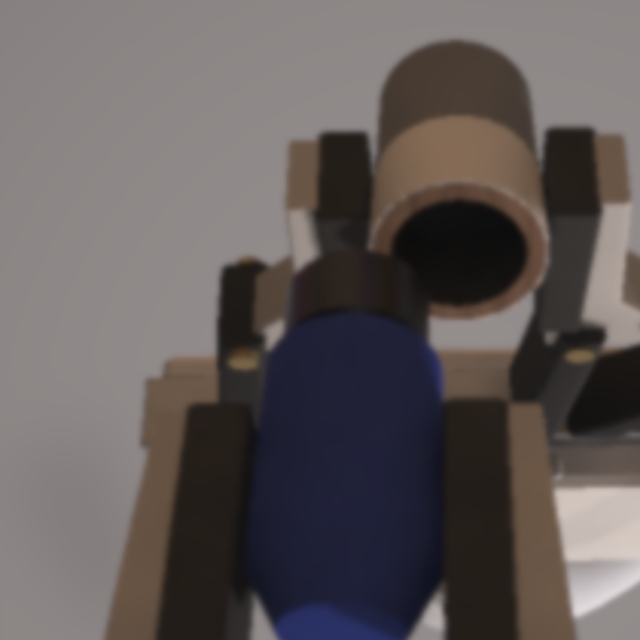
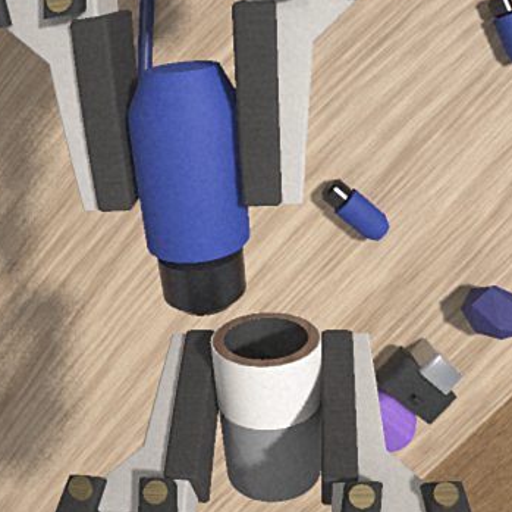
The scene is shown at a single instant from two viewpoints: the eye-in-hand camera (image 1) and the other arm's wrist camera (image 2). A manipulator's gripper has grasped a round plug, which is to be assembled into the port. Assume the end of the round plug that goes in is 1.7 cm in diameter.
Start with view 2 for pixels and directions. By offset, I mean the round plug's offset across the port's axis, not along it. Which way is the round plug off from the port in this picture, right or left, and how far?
Left, 11.7 mm
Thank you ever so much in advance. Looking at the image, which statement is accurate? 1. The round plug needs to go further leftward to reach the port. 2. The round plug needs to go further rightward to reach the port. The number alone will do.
2
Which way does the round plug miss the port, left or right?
left
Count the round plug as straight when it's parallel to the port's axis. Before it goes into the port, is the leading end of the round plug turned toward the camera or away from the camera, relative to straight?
away
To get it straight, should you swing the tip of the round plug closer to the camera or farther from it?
closer
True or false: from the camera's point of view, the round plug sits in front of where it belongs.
False
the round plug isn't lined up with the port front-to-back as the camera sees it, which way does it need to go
forward, toward the camera
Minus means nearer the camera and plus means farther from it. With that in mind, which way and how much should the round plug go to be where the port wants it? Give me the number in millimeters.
-3.8 mm
